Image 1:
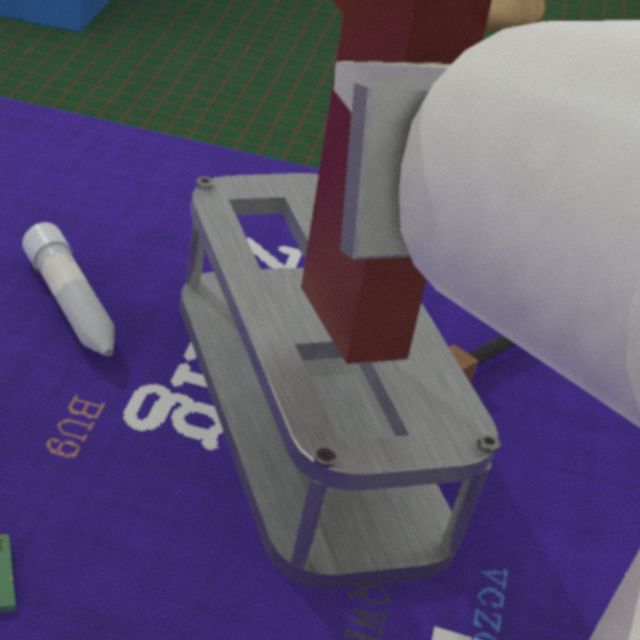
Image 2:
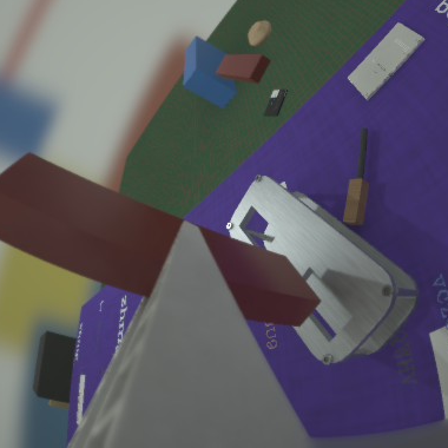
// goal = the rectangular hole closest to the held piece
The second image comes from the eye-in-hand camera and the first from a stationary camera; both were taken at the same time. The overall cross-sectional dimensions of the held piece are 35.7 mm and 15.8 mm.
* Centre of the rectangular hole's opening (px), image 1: (349, 387)
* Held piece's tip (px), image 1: (351, 325)
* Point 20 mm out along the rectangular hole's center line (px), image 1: (366, 324)
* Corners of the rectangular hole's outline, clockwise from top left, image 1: (294, 343), (359, 339), (409, 435), (339, 441)
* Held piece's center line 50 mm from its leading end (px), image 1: (388, 133)
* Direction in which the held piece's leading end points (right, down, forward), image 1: [-0.05, 0.77, 0.63]
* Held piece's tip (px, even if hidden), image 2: (294, 289)
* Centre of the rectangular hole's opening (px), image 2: (319, 303)
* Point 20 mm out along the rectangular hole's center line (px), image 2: (293, 300)
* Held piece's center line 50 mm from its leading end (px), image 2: (204, 265)
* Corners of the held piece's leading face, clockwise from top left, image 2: (287, 259), (320, 301), (301, 323), (272, 279)
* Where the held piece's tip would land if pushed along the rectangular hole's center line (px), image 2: (311, 292)
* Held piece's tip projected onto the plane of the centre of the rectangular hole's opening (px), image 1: (341, 367)
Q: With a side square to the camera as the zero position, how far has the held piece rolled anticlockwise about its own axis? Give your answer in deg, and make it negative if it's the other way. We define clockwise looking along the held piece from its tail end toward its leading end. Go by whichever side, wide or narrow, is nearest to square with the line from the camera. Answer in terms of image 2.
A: -31
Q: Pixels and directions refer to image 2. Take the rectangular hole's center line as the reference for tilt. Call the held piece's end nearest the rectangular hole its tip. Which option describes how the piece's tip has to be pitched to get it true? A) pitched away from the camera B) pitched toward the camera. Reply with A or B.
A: A
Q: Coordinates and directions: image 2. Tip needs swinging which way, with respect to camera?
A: Away from the camera.
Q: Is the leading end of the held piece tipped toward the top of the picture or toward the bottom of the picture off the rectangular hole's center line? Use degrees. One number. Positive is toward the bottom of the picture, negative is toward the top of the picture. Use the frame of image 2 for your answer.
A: +3
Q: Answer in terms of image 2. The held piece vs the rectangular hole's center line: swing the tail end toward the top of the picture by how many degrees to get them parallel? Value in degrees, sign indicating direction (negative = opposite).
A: -3
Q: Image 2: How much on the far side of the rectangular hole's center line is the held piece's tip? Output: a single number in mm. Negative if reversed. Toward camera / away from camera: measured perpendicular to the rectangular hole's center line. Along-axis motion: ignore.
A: +6.5
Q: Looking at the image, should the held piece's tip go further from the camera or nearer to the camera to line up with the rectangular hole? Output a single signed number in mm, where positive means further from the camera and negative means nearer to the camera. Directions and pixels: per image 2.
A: -6.5
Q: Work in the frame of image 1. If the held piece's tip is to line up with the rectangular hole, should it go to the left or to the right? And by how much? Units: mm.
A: Right, 3.4 mm
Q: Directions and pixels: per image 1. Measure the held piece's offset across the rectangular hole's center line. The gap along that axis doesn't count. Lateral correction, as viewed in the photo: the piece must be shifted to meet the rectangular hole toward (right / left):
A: Right
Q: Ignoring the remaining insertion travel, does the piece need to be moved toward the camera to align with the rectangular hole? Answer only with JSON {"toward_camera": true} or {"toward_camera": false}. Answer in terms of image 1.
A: {"toward_camera": true}
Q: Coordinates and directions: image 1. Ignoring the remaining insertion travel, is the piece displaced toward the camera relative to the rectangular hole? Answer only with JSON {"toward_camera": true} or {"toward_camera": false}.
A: {"toward_camera": false}
